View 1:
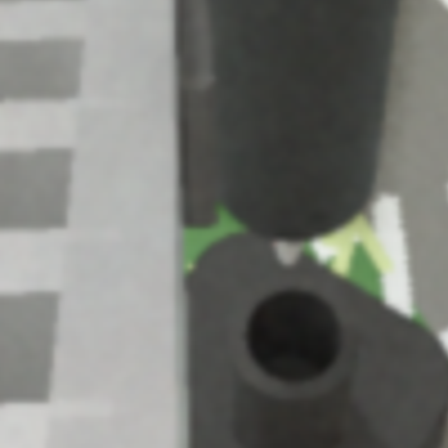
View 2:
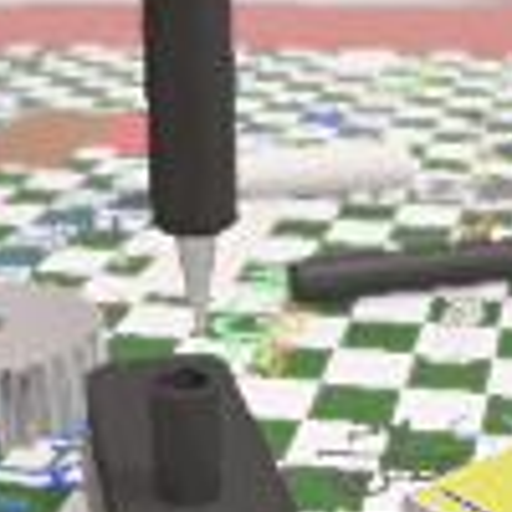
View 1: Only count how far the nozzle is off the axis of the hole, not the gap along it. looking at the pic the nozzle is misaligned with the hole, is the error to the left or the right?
to the left

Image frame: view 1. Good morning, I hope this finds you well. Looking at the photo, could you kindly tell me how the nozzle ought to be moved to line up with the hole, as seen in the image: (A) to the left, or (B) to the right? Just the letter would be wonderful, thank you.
B

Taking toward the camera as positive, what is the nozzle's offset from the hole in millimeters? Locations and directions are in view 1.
-3.3 mm

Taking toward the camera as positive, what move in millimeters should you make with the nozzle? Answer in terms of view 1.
3.3 mm

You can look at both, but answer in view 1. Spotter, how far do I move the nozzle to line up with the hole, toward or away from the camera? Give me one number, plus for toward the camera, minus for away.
+3.3 mm
